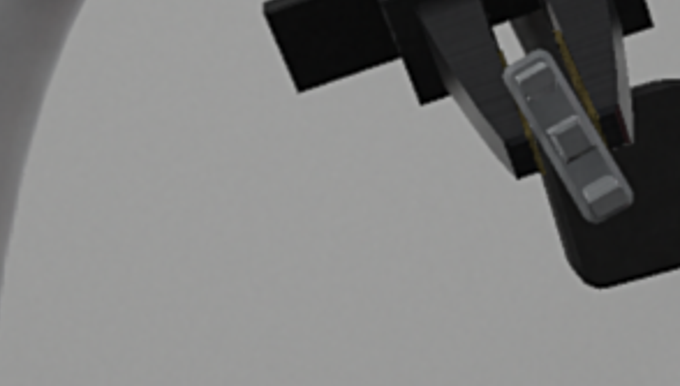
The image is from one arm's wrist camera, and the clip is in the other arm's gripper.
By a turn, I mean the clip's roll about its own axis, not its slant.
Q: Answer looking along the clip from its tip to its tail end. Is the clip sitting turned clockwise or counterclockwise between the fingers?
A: counterclockwise
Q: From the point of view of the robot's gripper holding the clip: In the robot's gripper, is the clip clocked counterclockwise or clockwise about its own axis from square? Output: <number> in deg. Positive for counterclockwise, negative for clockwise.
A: -11
